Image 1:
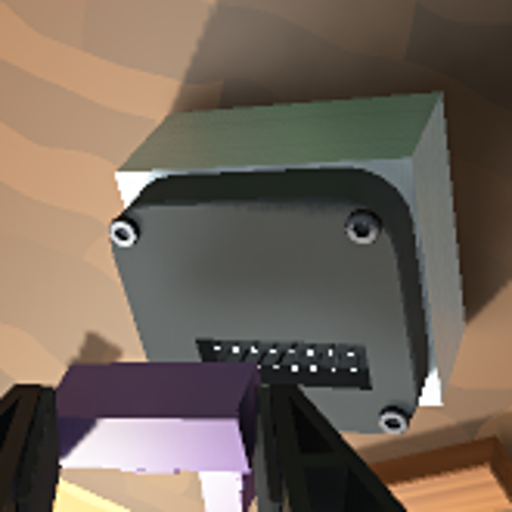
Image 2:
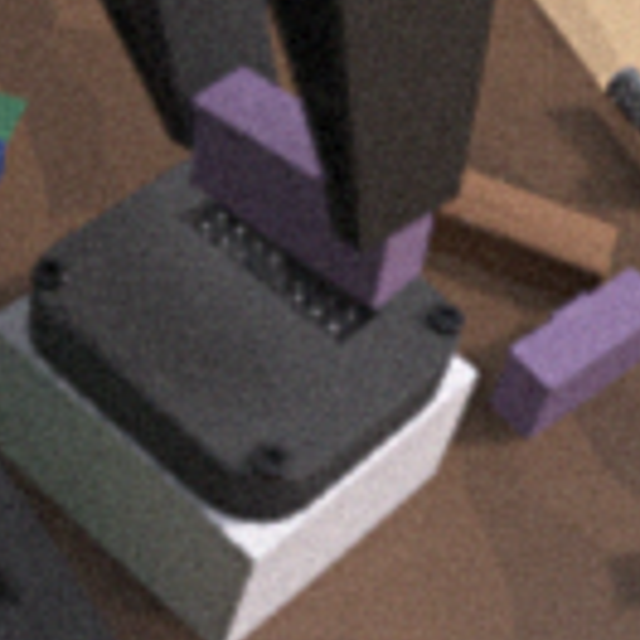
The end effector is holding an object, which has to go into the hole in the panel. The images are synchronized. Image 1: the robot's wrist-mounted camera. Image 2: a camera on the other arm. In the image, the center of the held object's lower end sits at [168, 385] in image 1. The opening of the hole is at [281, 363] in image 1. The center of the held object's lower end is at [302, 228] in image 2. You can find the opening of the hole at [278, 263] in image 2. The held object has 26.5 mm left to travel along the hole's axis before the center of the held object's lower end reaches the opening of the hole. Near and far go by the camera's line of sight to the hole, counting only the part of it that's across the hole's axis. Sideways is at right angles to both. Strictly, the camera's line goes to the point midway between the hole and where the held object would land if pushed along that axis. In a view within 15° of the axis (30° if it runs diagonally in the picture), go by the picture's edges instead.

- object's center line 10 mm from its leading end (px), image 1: [150, 420]
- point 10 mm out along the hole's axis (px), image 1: [266, 394]
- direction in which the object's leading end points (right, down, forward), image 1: [0.29, -0.58, 0.76]
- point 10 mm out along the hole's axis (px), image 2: [290, 222]
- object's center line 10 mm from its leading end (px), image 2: [310, 178]
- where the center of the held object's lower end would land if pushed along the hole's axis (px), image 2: [269, 344]
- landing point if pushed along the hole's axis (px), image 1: [218, 304]

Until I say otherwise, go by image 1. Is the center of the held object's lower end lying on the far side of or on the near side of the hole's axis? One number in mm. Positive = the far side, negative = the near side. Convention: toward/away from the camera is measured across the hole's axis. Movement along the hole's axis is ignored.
-5.7

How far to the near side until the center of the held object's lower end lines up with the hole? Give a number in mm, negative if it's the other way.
-5.7

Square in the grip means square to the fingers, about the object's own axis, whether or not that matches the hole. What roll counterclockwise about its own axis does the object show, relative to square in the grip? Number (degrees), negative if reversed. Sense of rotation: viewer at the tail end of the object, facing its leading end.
+14

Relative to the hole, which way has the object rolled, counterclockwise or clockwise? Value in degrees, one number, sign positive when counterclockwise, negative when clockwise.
0

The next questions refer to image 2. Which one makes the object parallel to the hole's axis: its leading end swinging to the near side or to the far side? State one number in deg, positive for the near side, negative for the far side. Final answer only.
-2

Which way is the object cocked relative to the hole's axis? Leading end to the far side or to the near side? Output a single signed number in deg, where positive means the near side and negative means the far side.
+2
